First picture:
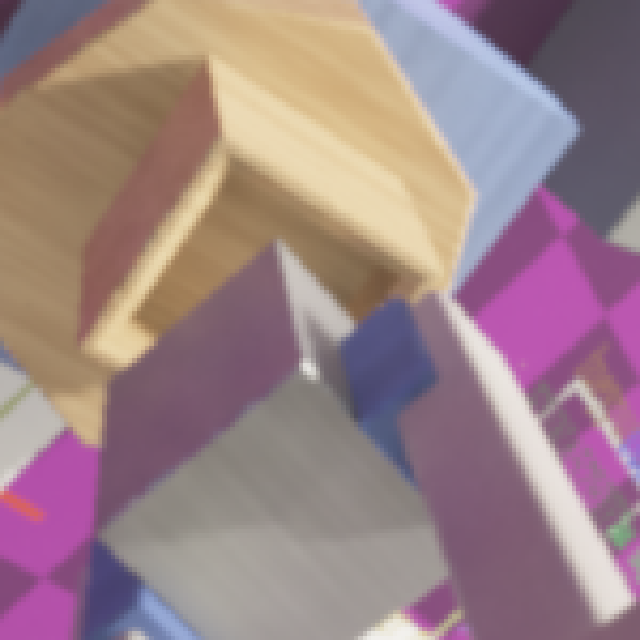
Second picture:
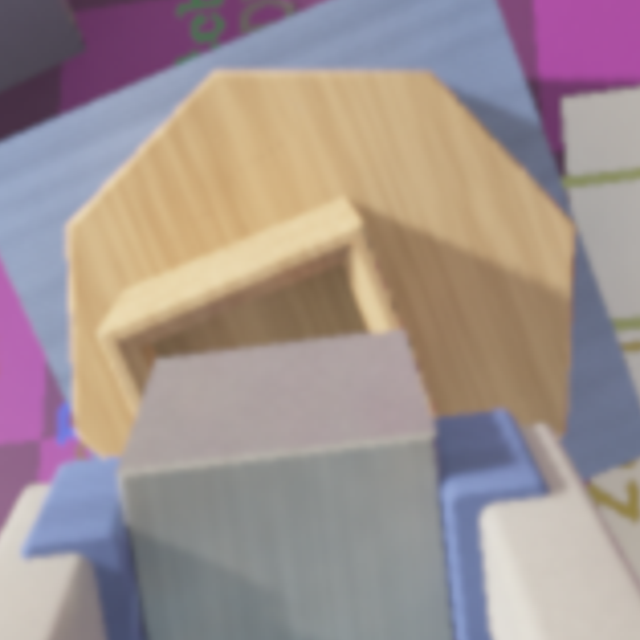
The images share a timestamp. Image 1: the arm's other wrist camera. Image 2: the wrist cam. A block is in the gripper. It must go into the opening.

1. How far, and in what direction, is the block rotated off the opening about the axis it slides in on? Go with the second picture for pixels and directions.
15 degrees clockwise
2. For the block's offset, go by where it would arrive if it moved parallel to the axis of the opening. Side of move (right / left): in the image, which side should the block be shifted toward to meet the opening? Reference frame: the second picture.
Left
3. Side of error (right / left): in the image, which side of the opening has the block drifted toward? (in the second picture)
Right
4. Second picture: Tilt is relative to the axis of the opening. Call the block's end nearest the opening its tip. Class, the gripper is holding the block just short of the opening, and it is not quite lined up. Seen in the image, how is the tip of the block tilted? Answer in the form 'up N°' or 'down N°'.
up 3°
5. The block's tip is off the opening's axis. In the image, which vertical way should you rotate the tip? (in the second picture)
Down
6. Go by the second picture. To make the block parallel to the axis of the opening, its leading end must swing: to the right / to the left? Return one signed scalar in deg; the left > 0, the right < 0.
1
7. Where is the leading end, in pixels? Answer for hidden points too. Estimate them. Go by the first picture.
[263, 389]
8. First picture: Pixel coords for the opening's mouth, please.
[259, 312]
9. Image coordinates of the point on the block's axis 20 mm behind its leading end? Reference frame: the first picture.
[274, 465]
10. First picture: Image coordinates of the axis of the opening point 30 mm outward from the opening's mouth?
[280, 421]
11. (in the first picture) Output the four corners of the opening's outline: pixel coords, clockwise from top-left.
[231, 173], [404, 282], [285, 439], [117, 341]
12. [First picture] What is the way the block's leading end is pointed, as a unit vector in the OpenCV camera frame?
[0.00, -0.41, 0.91]
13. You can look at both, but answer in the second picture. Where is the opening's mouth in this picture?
[283, 408]
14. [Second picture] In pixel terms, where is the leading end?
[295, 461]
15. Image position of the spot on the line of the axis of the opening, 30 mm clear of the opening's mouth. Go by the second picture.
[286, 473]
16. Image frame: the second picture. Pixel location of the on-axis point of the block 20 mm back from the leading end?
[295, 528]
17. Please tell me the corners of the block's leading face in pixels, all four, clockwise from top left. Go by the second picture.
[156, 358], [403, 328], [427, 559], [193, 587]
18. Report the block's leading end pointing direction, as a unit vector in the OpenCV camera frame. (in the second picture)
[0.00, -0.32, 0.95]
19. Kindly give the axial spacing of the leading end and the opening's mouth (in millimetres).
22
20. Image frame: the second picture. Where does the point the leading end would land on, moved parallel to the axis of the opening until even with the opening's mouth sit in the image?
[291, 414]
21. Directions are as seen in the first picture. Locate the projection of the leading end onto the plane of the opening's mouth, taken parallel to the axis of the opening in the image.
[249, 312]
